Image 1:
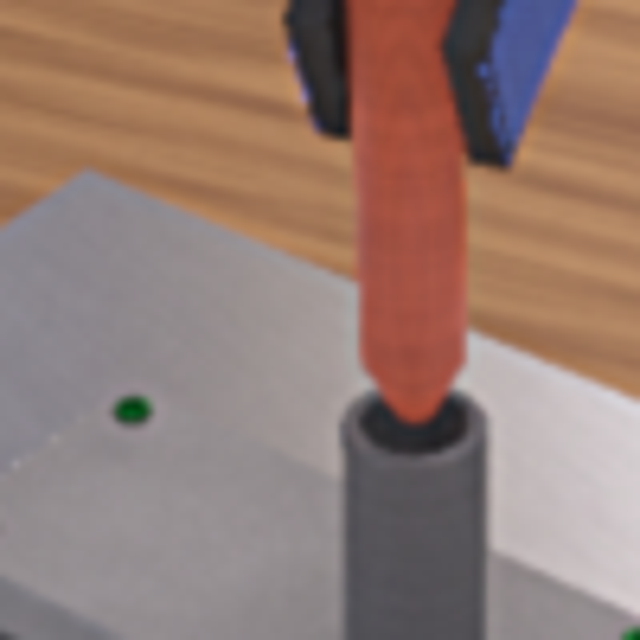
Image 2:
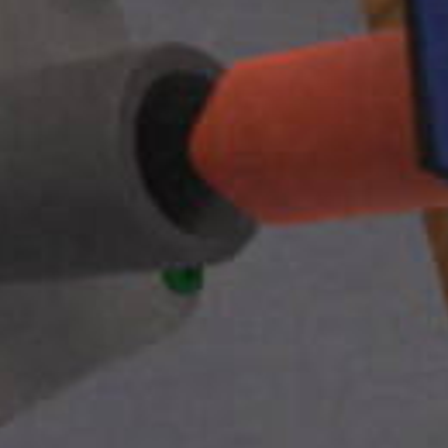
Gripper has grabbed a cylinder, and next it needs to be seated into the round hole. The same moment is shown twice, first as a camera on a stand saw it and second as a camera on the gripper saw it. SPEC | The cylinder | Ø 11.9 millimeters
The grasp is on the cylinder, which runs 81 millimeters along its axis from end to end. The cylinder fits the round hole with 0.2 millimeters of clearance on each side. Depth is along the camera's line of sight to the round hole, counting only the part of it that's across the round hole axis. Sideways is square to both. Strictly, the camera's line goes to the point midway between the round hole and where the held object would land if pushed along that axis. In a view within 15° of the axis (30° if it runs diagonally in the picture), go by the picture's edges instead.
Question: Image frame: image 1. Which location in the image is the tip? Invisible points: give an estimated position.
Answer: (415, 411)

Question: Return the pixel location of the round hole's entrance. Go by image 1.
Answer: (415, 422)

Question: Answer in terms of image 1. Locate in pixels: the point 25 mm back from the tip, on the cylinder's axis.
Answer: (410, 218)

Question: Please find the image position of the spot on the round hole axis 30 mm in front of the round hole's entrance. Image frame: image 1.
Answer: (415, 196)

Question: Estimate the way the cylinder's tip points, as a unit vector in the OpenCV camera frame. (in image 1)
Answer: [0.04, 0.81, 0.58]

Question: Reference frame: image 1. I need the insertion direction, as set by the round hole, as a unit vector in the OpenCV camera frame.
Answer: [0.02, 0.79, 0.61]

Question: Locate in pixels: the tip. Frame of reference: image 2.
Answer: (208, 153)

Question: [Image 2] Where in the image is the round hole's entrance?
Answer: (196, 155)

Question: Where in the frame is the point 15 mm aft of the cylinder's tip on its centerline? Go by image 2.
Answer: (342, 131)

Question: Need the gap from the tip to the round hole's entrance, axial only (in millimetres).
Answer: 2

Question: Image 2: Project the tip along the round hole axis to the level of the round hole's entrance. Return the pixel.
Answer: (195, 155)

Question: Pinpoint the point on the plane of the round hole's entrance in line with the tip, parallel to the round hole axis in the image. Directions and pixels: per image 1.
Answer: (415, 422)

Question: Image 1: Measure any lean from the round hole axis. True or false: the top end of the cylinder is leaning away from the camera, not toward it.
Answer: True

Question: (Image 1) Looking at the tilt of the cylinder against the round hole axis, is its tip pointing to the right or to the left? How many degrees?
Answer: 1.2 degrees right

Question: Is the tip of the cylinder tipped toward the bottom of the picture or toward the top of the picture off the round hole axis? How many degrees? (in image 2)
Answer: 0.4 degrees down
